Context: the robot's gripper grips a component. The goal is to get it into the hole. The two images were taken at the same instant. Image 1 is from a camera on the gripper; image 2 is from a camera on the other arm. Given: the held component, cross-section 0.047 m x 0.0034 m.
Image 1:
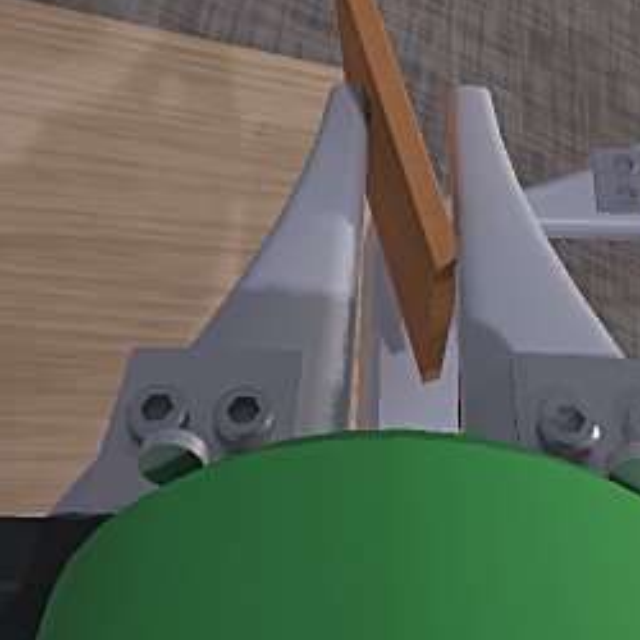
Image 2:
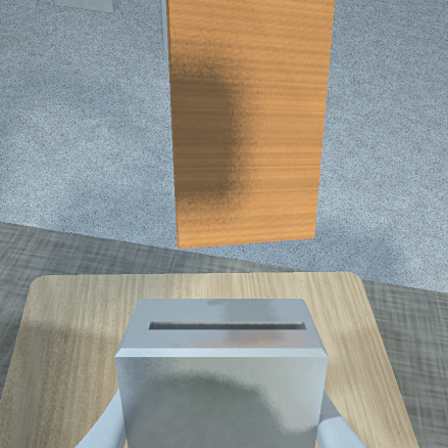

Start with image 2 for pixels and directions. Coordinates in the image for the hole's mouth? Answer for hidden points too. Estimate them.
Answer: [227, 325]

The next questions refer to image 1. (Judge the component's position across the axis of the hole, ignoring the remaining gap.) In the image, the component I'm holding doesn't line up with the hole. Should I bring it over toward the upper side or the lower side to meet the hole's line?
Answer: lower

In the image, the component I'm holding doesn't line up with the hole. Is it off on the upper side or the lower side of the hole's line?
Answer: upper

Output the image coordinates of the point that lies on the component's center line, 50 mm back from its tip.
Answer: [391, 179]

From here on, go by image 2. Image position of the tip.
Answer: [248, 242]

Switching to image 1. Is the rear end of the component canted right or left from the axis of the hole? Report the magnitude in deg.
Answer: Left, 6°

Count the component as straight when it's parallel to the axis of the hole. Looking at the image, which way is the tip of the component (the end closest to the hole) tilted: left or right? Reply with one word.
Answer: right

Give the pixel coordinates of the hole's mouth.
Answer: [468, 322]

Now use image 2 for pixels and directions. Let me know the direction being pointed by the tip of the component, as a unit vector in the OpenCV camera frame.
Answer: [0.00, 0.93, 0.37]

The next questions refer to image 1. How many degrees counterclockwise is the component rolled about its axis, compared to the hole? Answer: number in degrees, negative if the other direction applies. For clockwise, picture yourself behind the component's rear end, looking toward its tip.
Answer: 19

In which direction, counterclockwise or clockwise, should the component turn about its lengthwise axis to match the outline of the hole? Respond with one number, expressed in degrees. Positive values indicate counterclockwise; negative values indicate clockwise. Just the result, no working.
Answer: -19

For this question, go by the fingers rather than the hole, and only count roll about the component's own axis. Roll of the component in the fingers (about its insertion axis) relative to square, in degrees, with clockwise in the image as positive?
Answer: -19°

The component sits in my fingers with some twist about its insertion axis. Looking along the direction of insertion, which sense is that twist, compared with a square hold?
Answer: Counterclockwise

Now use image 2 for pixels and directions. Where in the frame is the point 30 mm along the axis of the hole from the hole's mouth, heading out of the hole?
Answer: [228, 231]

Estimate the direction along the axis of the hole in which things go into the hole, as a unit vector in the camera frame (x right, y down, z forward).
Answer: [0.00, 0.89, 0.46]

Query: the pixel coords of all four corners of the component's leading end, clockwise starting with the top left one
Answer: [176, 246], [309, 236], [314, 238], [179, 249]

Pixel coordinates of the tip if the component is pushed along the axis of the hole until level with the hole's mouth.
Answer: [246, 299]

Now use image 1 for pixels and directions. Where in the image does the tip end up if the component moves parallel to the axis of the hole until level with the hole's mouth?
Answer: [385, 284]

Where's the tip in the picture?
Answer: [394, 260]

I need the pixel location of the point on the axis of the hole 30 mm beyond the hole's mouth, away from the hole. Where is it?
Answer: [492, 289]

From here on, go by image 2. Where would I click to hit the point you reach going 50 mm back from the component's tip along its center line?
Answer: [252, 65]
